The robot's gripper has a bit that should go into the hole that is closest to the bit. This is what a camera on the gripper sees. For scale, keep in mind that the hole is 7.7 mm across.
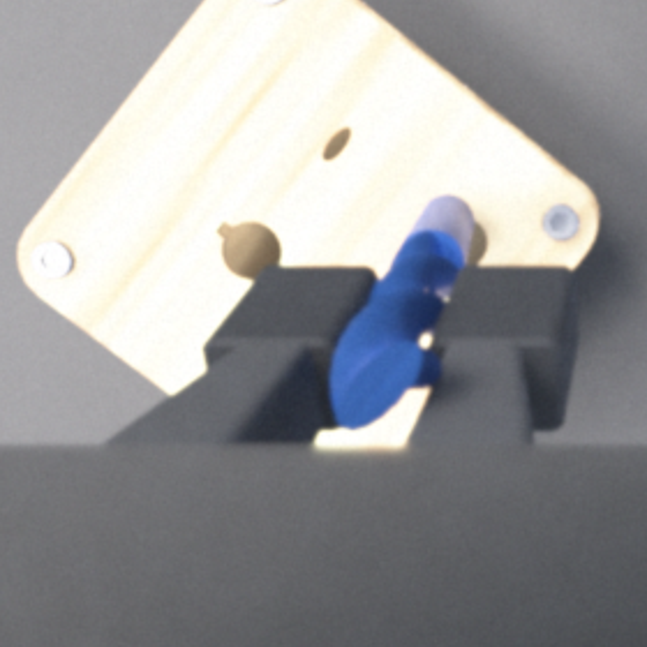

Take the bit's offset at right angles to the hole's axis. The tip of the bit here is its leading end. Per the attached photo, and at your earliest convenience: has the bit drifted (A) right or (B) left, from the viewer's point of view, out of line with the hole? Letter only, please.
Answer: B
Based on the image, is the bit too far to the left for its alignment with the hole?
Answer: Yes
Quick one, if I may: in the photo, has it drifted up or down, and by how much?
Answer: Up, 3.6 mm
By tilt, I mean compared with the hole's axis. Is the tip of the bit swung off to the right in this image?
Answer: No.
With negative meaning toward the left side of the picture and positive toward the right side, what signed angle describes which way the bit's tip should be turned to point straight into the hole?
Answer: +5°
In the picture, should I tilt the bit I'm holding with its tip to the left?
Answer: No
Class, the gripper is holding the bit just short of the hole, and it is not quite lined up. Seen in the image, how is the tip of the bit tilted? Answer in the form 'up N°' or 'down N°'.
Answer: up 4°
